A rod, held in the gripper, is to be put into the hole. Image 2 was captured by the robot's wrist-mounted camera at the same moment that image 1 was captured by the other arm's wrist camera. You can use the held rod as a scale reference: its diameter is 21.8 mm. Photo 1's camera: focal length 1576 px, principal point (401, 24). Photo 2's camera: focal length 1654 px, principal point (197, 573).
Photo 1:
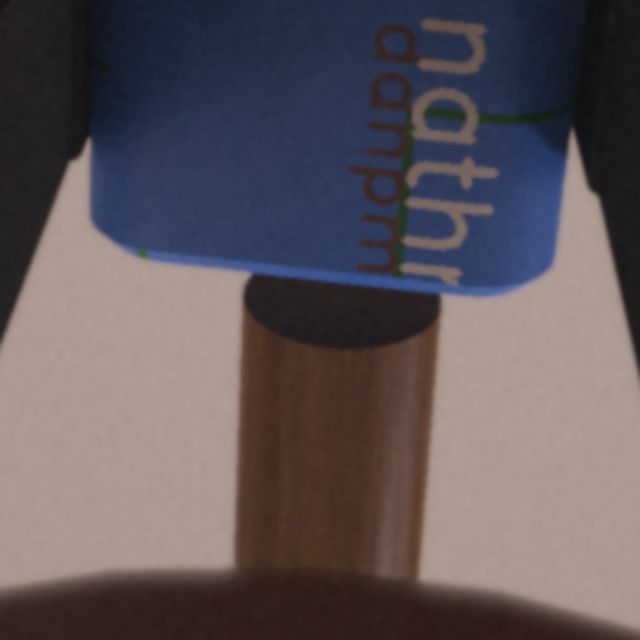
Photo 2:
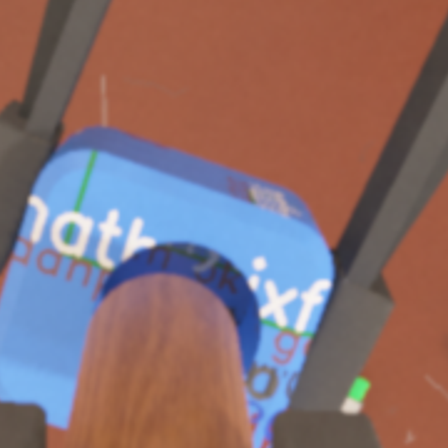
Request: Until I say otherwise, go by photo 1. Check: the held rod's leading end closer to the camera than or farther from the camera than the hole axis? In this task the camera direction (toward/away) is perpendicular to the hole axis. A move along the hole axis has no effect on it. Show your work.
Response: Photo 1: tip at (342, 295), hole at (364, 202)
Photo 2: tip at (161, 350), hole at (177, 326)
Let g be the gap along the axis, d the offset away from photo 1's camera, and s the offset to the right in photo 1
s ≈ -1.6 mm
In photo 1 it looks 10.3 mm out along the axis: 0.9 g - 0.44 d = 10.3
In photo 2 it looks 3.4 mm out along the axis: 0.21 g + 0.91 d + 0.35 s = 3.4
Solving: g = 12.2 mm, d = 1.5 mm
Final answer: Farther

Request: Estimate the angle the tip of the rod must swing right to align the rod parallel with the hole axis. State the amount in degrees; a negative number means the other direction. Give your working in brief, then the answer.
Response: Tip at (342, 295)
30 mm back along its center line: (329, 524)
If it were straight, that would be at (325, 526)
The difference has a component of 3.8 px right
At about 8.68 px/mm, that's 3.8 / 8.68 = 0.4 mm
Its rear end leans asin(0.4 / 30) = 1° that way, so its tip points left
Final answer: 1

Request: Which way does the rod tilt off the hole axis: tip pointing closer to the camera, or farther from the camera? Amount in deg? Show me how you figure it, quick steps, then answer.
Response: Tip at (342, 295)
30 mm back along its center line: (329, 524)
If it were straight, that would be at (325, 526)
The difference has a component of 1.7 px farther from the camera
At about 5.49 px/mm, that's 1.7 / 5.49 = 0.3 mm
Its rear end leans asin(0.3 / 30) = 1° that way, so its tip points closer to the camera
Final answer: 1° closer

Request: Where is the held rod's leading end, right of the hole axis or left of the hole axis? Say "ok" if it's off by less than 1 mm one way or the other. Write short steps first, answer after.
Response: Tip at (342, 295), hole at (364, 202)
Gap along the axis ≈ 12.1 mm
Pushed straight in, it lands at (350, 194)
Its miss has a component of 15.2 px left
Scale that way ≈ 9.45 px/mm
Offset = 15.2 / 9.45 = 1.6 mm
Final answer: Left
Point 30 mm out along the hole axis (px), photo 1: (345, 445)
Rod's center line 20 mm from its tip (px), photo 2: (160, 387)
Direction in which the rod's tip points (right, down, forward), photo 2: [-0.01, -0.37, 0.93]
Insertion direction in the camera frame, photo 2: [0.00, -0.35, 0.94]
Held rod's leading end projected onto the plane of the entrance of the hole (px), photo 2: (162, 332)

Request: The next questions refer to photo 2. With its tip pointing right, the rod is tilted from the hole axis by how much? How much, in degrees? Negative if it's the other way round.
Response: -1

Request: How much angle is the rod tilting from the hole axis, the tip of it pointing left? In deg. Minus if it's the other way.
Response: 1
